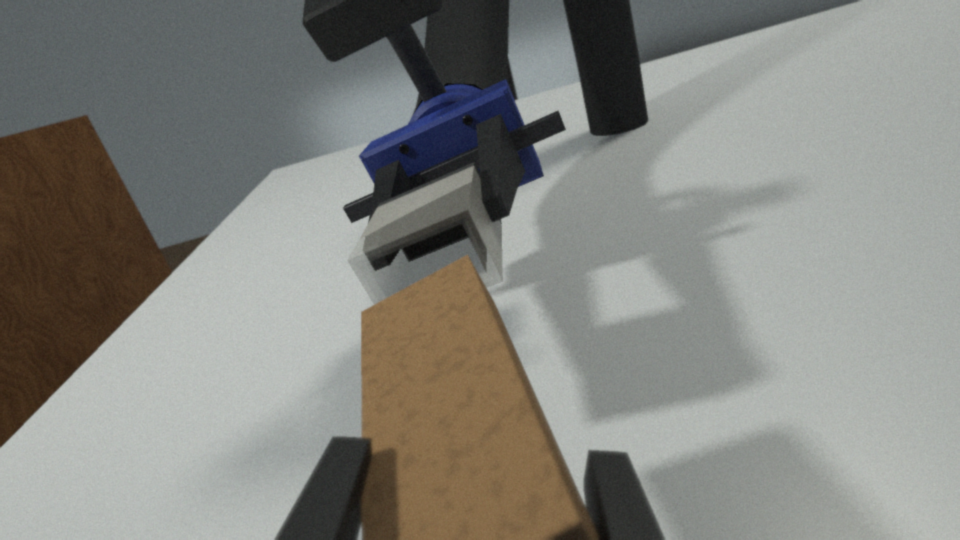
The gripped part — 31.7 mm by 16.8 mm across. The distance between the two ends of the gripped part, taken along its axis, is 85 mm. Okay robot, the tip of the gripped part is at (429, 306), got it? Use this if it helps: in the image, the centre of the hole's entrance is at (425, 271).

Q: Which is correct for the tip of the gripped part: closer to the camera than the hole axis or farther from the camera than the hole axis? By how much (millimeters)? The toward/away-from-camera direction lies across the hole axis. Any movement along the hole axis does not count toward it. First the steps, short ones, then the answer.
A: Tip at (429, 306), hole at (425, 271)
Gap along the axis ≈ 22.9 mm
Pushed straight in, it lands at (437, 269)
Its miss has a component of 4.6 px closer to the camera
Scale that way ≈ 2.92 px/mm
Offset = 4.6 / 2.92 = 1.6 mm
Answer: closer, 1.6 mm
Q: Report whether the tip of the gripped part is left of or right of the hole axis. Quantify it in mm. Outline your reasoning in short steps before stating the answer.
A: Tip at (429, 306), hole at (425, 271)
Gap along the axis ≈ 22.9 mm
Pushed straight in, it lands at (437, 269)
Its miss has a component of 11.4 px right
Scale that way ≈ 3.28 px/mm
Offset = 11.4 / 3.28 = 3.5 mm
Answer: right, 3.5 mm
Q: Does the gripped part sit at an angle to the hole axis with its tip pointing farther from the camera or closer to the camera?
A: farther
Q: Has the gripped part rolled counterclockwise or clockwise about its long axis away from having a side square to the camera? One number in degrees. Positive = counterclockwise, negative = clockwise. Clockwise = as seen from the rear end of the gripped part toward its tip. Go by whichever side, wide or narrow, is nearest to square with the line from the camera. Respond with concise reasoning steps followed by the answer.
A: Across its tip, its midline runs from (377, 334) to (481, 278)
Square to the camera, that would run from (370, 320) to (486, 293)
So it's rolled about 17° counterclockwise
Answer: 17
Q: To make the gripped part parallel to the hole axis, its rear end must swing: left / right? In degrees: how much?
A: left, 12°
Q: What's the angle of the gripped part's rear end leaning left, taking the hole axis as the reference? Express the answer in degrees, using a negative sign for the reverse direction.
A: -12
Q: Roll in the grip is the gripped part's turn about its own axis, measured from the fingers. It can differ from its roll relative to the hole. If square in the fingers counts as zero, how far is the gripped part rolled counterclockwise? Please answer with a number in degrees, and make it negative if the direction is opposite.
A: 29
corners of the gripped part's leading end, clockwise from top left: (361, 311), (467, 254), (494, 302), (393, 356)
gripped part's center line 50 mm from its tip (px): (458, 434)
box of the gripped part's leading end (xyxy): [361, 254, 494, 356]
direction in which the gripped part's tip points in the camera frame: [-0.20, -0.41, 0.89]
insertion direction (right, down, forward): [0.02, -0.42, 0.91]
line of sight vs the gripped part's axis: 30°
